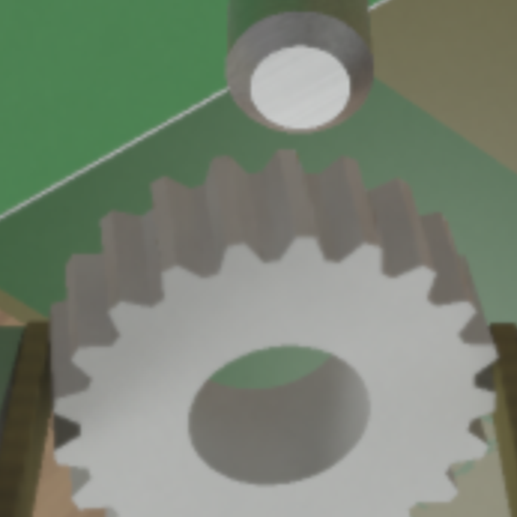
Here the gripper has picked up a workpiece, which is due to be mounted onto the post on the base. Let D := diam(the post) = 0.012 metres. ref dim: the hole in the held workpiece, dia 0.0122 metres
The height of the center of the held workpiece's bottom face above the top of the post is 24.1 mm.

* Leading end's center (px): (262, 322)
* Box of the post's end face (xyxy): [250, 46, 349, 128]
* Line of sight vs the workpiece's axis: 43.1°
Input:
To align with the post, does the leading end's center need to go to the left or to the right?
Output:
Right
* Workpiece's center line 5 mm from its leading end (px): (271, 374)
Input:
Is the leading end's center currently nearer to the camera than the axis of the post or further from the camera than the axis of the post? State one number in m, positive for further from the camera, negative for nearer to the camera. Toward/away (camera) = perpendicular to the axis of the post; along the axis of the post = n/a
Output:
0.0022
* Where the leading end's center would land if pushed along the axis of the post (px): (262, 110)
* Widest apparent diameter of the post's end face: 99 px
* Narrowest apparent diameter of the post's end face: 81 px
